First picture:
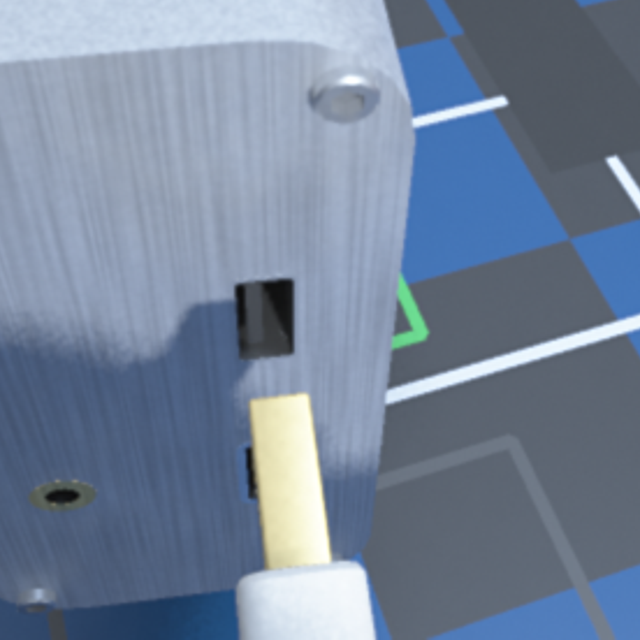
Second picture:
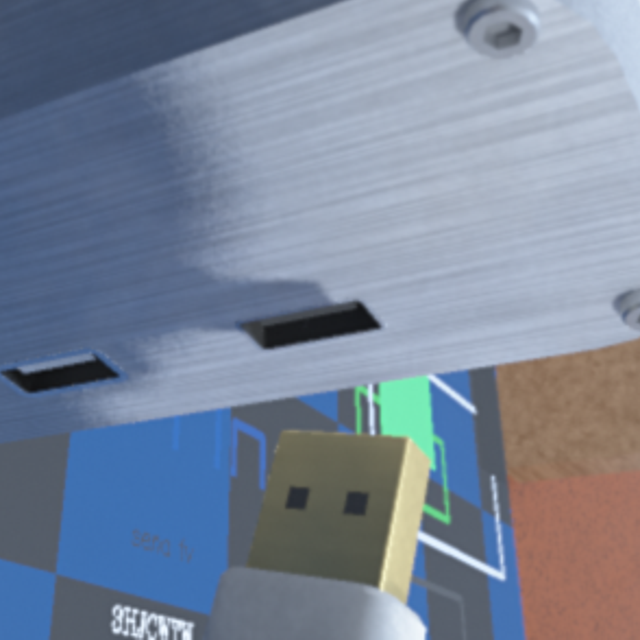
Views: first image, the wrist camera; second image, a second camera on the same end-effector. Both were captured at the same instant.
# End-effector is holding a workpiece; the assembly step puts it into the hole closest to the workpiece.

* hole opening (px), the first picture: (265, 320)
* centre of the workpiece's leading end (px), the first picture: (279, 419)
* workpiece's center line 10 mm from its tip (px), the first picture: (295, 556)
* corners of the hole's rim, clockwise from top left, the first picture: (233, 282), (294, 276), (294, 354), (239, 361)
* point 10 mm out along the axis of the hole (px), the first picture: (278, 425)
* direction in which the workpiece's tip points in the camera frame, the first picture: [-0.13, -0.83, 0.55]
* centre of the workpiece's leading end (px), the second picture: (354, 443)
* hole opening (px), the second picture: (309, 325)
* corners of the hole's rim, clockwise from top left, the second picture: (237, 323), (360, 298), (384, 328), (263, 350)
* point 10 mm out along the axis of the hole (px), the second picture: (301, 427)
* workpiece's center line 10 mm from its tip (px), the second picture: (327, 567)
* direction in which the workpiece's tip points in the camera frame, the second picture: [0.28, -0.78, 0.56]
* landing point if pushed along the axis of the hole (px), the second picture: (360, 315)
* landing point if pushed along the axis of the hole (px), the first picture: (262, 287)
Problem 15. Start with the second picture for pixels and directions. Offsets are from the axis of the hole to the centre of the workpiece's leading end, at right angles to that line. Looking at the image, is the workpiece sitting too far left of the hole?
No
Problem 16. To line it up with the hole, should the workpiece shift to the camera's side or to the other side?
the other side
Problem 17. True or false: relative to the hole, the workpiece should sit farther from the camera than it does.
True
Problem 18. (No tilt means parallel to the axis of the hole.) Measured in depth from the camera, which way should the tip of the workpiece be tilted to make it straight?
Away from the camera
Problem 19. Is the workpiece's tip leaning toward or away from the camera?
It's leaning toward the camera.
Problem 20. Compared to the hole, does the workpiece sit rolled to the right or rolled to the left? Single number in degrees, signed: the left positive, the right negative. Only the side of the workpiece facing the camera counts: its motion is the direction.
+1
